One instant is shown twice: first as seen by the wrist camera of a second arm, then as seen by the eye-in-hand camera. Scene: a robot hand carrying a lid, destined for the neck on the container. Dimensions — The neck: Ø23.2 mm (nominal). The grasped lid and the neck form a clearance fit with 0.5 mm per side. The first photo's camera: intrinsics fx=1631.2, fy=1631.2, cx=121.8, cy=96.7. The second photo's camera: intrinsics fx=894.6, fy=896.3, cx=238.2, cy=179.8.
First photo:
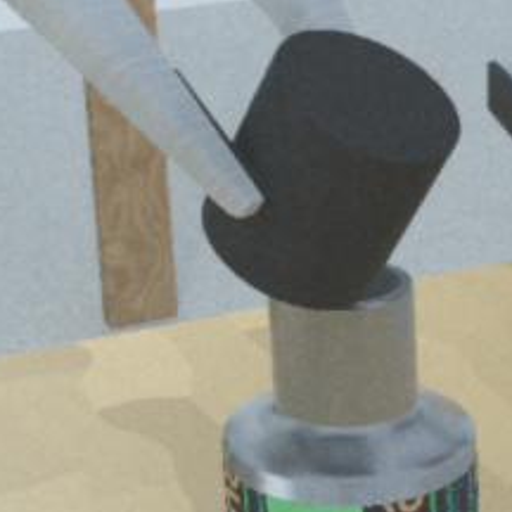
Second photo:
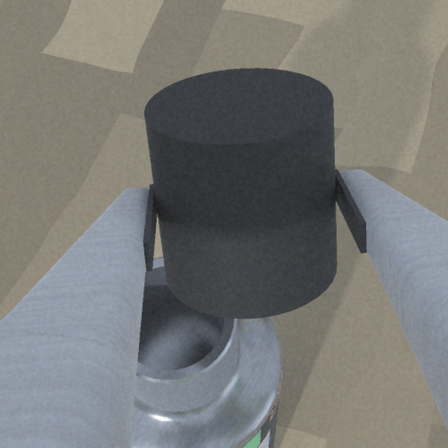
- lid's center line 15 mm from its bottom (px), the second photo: [245, 187]
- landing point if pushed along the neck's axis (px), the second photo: [251, 292]
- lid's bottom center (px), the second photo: [251, 267]
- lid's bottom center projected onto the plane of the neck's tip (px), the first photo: [292, 312]
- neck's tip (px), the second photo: [170, 316]
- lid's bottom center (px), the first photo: [288, 240]
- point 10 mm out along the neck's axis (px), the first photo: [336, 221]
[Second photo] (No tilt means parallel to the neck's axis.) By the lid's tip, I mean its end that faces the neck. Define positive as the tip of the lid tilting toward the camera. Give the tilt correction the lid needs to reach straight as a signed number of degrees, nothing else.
-34
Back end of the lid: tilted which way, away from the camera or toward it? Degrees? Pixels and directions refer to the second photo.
Away from the camera, 34°
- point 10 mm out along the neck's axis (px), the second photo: [165, 295]
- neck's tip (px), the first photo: [339, 281]
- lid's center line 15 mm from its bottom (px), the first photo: [327, 167]
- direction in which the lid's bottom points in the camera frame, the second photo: [0.07, 0.88, 0.47]
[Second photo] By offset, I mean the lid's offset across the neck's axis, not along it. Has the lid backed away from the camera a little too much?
Yes
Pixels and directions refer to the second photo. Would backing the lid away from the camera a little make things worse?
Yes
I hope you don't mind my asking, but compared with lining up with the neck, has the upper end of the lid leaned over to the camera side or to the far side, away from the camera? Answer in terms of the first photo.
Camera side
